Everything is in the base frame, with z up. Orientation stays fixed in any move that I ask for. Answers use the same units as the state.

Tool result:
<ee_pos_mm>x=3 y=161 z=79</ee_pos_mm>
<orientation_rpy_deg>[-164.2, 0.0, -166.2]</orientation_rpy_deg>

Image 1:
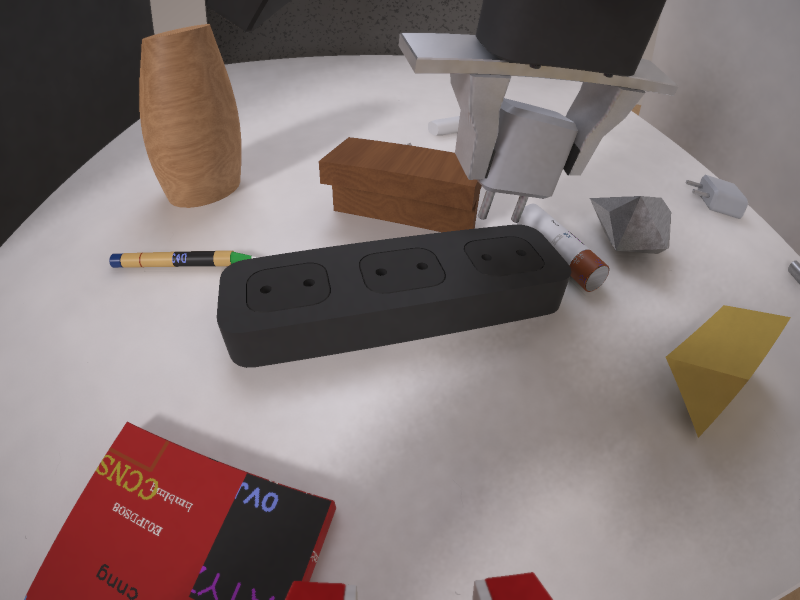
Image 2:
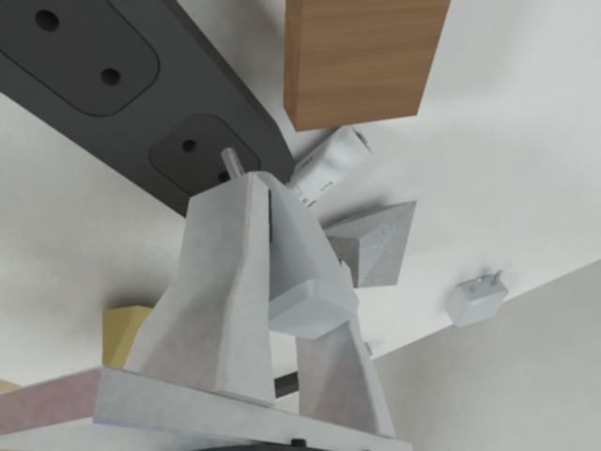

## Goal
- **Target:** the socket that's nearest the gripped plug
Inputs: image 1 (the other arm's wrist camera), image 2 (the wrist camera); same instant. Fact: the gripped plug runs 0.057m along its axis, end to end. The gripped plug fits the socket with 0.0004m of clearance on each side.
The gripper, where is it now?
x=3 y=161 z=79
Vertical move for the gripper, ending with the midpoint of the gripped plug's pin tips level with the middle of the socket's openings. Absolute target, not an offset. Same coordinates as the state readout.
x=3 y=161 z=66
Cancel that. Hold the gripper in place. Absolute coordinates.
x=3 y=161 z=79
